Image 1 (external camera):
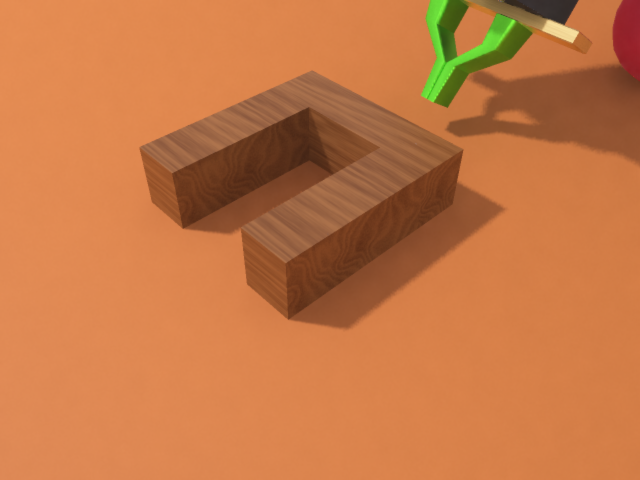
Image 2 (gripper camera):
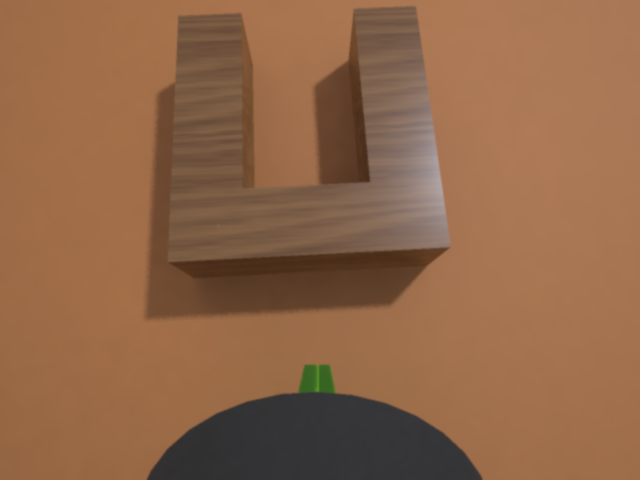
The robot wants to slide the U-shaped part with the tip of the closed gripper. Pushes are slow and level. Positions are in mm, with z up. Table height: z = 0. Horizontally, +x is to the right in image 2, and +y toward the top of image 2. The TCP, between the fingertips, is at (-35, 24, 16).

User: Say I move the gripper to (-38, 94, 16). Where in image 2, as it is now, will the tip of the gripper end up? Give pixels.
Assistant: (307, 192)

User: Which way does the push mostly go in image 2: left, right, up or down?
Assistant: up

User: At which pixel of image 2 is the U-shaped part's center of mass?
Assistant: (305, 157)

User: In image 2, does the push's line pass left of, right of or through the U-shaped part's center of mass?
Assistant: Through it

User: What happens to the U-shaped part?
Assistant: It slides along with almost no turn.

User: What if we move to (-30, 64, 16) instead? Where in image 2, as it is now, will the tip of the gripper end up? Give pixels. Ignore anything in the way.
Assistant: (330, 269)

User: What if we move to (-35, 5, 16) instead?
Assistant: (316, 443)

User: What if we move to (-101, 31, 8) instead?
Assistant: (136, 360)

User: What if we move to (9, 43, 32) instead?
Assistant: (453, 324)

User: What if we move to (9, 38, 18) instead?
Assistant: (441, 340)

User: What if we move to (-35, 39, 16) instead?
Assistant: (317, 338)
